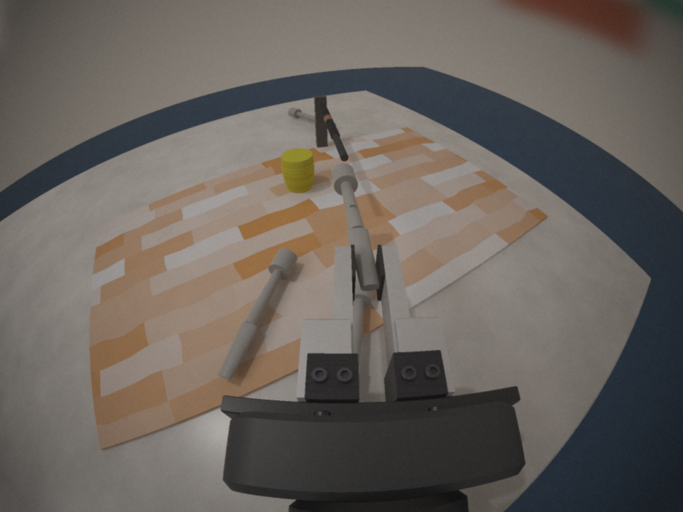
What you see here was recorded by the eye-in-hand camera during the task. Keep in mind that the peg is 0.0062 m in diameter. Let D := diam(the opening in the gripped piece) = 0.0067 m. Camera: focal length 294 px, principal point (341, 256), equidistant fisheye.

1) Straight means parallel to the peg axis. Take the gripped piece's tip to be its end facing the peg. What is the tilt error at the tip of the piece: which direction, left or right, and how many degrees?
Right, 3°

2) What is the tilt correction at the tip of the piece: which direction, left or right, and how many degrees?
Left, 3°

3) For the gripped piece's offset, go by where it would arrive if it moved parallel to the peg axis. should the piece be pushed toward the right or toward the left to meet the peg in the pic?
toward the right

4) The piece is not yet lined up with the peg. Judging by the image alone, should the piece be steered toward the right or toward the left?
Toward the right
